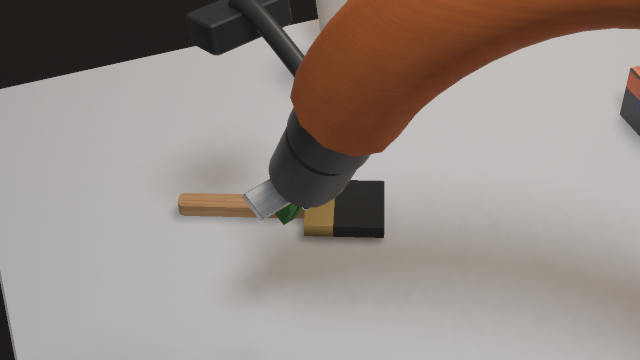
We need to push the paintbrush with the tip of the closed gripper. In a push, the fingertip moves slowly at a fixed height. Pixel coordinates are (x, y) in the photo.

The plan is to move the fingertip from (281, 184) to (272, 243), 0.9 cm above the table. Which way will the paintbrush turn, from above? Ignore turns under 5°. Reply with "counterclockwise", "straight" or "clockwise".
counterclockwise
